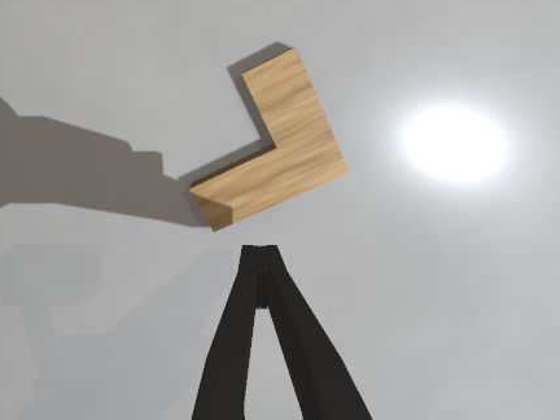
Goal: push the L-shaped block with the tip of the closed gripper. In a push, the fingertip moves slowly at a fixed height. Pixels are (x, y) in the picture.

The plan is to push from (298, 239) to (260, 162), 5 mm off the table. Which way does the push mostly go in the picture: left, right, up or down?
up

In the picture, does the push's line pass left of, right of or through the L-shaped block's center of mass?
Left of it

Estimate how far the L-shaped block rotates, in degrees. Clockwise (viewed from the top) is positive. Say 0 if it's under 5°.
25
